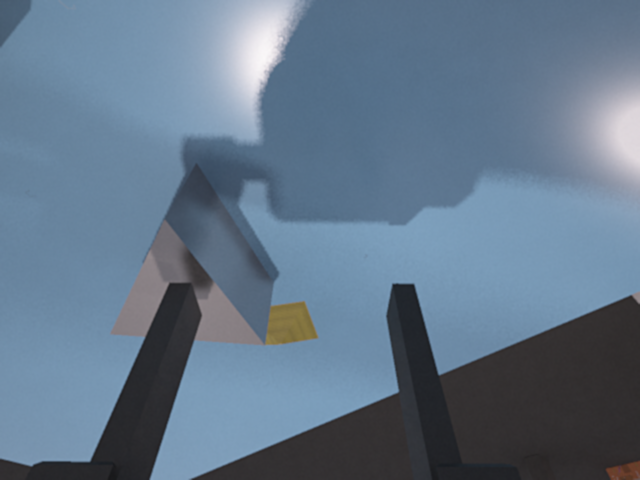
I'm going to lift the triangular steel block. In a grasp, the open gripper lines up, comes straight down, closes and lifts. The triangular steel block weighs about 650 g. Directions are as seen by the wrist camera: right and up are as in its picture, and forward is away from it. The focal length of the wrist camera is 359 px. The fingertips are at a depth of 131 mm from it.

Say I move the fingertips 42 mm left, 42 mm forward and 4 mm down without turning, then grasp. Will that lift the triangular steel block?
No.

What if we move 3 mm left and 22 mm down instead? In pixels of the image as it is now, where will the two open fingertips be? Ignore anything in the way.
(191, 354) and (380, 355)

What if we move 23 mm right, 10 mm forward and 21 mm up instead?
(264, 238) and (440, 239)

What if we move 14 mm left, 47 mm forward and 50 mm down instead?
(201, 382) and (341, 383)

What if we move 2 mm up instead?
(198, 290) and (388, 291)
